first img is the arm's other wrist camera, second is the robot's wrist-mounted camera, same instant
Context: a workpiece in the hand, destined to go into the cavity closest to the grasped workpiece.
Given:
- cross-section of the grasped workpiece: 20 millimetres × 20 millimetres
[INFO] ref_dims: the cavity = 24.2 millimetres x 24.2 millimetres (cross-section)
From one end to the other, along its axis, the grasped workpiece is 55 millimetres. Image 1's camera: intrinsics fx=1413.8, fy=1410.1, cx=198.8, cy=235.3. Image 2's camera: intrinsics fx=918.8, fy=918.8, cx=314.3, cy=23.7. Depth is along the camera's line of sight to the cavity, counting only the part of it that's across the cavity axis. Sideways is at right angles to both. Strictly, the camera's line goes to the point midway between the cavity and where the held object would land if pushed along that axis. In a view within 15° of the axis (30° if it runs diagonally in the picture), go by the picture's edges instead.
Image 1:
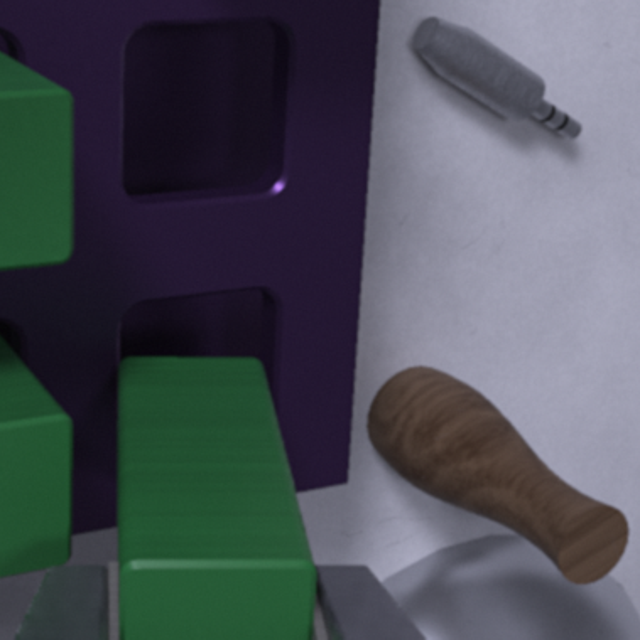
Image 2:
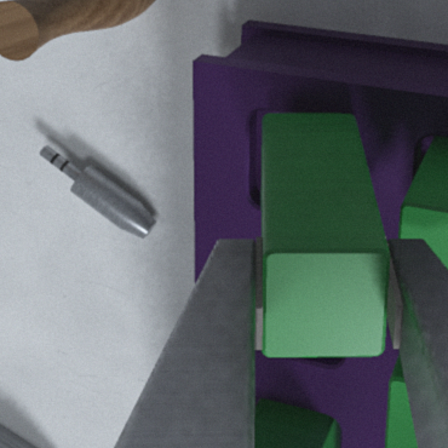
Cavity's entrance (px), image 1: [200, 377]
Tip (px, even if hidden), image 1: [189, 422]
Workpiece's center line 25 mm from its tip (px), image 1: [199, 507]
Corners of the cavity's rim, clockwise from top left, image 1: [122, 307], [280, 287], [272, 441], [119, 468]
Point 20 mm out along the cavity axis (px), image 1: [263, 433]
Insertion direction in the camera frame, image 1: [-0.41, -0.28, 0.87]
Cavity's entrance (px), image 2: [298, 166]
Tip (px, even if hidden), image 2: [308, 155]
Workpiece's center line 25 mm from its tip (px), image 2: [314, 211]
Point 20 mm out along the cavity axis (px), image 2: [267, 207]
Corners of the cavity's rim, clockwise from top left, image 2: [248, 108], [353, 124], [349, 224], [247, 206]
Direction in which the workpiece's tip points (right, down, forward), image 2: [-0.06, -0.30, 0.95]
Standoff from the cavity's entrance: 3.5 mm
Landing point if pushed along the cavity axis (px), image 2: [312, 148]
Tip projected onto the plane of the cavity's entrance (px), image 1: [179, 412]

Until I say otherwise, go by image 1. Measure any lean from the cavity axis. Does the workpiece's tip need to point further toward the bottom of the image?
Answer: Yes

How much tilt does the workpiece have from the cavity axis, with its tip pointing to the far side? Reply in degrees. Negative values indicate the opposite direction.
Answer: 15

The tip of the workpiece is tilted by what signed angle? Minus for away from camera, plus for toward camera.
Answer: -15°

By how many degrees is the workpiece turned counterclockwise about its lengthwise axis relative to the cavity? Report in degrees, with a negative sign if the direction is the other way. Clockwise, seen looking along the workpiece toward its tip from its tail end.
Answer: 0

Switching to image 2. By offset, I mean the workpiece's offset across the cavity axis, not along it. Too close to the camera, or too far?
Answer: Too close.

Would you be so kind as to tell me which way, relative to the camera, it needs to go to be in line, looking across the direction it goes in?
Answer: Away from the camera
